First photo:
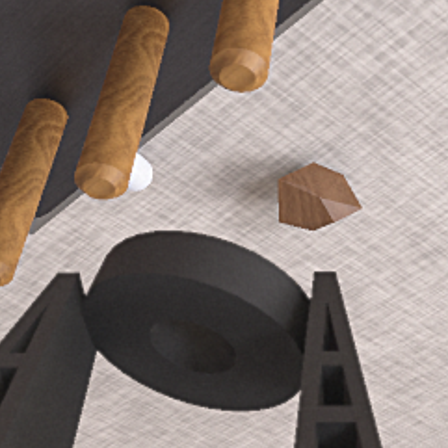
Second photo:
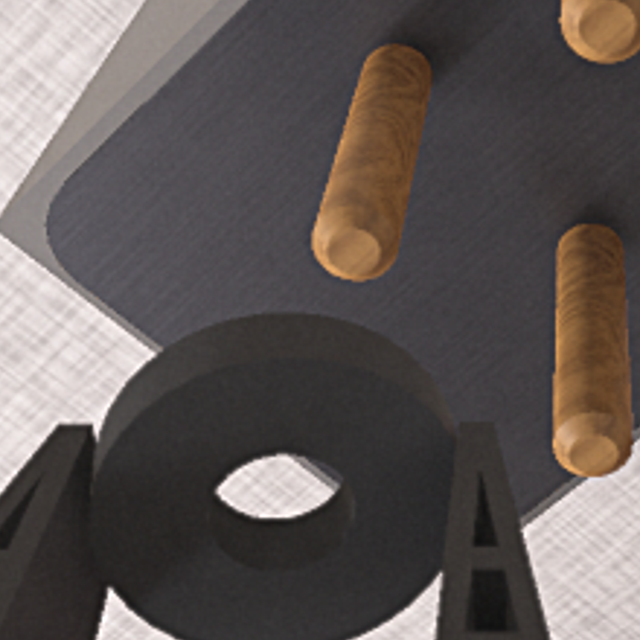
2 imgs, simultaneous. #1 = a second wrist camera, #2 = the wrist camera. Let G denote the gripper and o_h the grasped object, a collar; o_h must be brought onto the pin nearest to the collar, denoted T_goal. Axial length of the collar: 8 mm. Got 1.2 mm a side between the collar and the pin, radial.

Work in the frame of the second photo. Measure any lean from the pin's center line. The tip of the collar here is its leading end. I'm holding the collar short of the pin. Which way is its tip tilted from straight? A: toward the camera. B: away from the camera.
B
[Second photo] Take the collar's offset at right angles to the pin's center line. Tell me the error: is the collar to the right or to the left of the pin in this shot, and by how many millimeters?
To the left, 2 millimeters
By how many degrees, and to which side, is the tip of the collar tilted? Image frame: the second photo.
11.0° to the left
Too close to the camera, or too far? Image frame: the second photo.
Too close.
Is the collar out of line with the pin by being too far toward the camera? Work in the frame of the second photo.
Yes
